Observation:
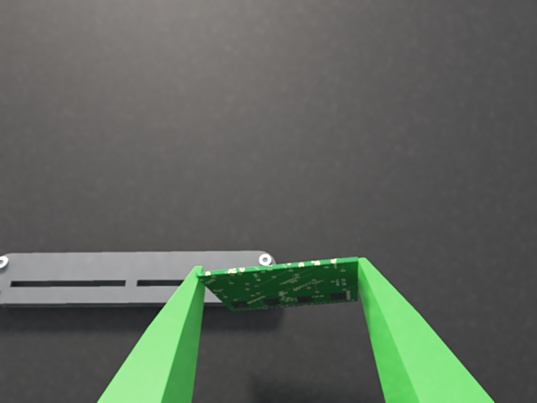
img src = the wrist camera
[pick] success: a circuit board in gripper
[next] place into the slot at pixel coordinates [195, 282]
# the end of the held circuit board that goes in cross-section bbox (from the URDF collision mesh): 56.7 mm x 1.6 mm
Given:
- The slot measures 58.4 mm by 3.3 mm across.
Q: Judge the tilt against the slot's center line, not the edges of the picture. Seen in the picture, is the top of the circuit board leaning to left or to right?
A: left
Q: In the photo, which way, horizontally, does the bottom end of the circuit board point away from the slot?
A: Right
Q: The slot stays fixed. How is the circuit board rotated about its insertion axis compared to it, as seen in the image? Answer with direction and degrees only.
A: counterclockwise 3 degrees
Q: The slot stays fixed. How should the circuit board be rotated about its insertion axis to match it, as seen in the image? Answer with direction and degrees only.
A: clockwise 3 degrees
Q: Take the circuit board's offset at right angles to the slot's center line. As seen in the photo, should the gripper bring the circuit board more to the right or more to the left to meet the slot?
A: It should bring it more to the left.
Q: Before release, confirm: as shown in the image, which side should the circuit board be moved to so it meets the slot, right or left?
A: Left
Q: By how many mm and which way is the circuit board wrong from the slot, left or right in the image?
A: 40.2 mm right
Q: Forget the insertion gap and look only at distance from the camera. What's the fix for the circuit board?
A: Move it away from the camera.
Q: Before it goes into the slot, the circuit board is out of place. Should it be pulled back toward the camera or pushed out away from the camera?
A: Pushed out
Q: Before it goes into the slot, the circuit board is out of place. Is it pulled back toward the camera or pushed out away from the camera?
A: Pulled back
